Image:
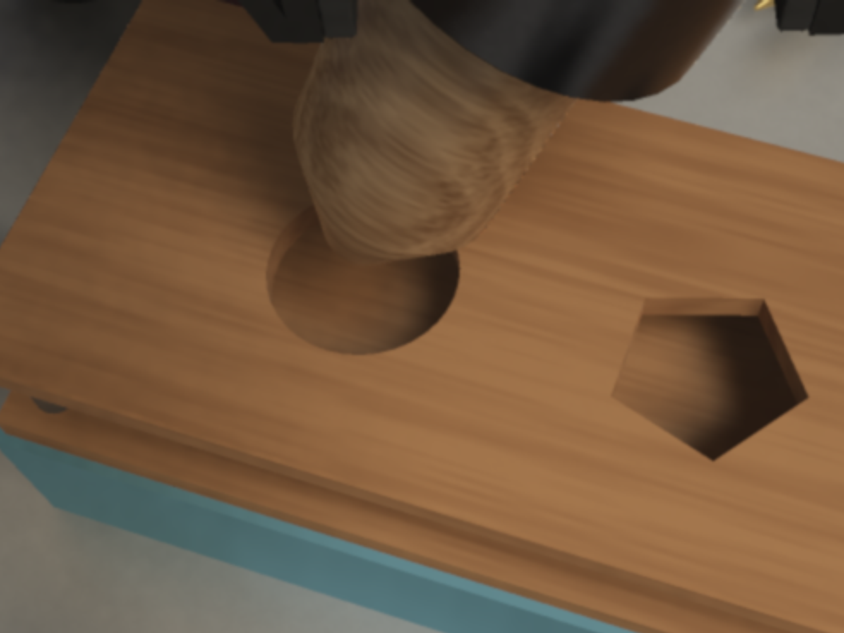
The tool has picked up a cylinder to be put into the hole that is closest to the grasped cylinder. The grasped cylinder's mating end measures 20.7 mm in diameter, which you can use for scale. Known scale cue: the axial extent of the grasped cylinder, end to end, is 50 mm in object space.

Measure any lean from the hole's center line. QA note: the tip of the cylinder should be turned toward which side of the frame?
Right
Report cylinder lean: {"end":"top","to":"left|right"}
{"end":"top","to":"right"}
